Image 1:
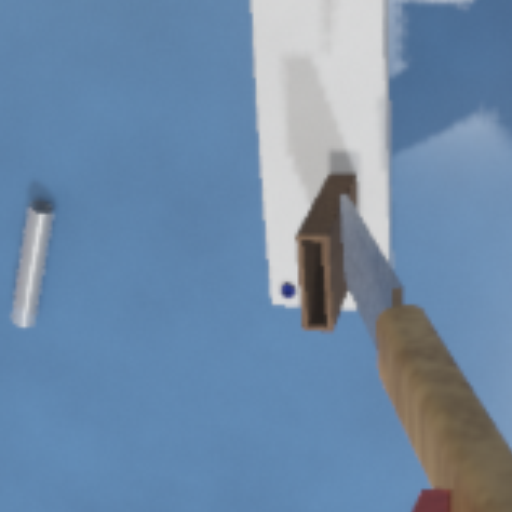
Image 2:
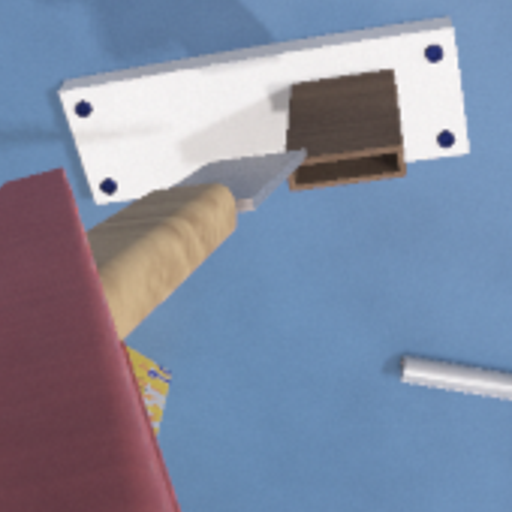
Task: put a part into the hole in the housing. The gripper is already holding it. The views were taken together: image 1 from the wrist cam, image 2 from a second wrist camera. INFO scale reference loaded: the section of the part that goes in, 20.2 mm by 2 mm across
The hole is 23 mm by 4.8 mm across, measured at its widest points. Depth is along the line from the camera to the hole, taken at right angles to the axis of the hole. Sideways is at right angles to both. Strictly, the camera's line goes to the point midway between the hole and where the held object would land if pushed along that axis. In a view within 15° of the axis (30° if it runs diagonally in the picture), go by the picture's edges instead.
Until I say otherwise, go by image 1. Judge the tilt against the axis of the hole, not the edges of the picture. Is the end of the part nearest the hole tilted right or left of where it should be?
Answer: left

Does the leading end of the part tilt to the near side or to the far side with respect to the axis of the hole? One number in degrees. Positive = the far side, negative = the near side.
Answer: +12.6

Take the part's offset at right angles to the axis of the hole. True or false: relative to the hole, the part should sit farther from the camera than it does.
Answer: True
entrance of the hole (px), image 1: (314, 284)
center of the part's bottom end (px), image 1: (344, 235)
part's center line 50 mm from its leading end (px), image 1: (395, 331)
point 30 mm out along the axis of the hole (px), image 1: (285, 350)
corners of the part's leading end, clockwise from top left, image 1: (340, 194), (344, 193), (348, 274), (344, 275)
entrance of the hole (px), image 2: (345, 169)
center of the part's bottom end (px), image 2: (260, 157)
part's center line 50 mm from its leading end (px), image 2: (197, 206)
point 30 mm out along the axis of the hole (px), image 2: (344, 249)
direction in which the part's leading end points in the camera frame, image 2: [0.38, -0.24, 0.89]
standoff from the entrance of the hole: 6.2 mm
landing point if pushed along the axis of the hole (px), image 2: (262, 143)
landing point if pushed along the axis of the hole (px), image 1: (349, 223)

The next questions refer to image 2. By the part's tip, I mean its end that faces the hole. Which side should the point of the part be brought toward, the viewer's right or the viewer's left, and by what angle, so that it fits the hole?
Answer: The viewer's left, 8.8°

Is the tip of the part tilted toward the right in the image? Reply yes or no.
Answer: yes
